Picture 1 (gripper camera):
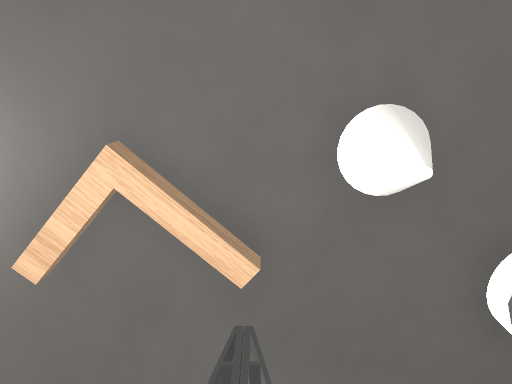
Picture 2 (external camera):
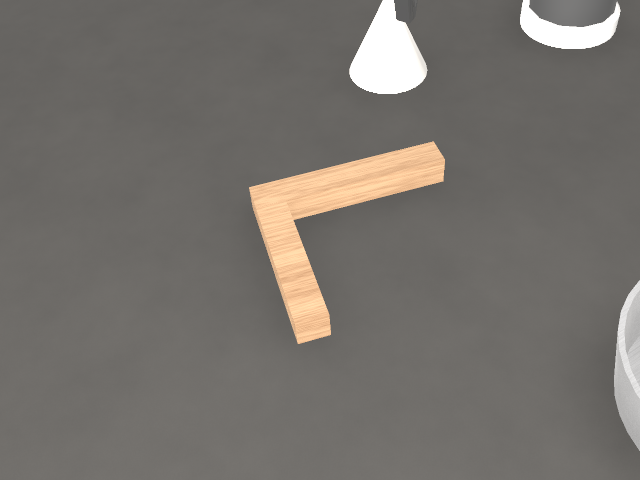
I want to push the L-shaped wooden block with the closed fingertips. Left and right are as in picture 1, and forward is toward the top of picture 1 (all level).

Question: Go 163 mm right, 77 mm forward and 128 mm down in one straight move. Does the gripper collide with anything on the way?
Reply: Yes
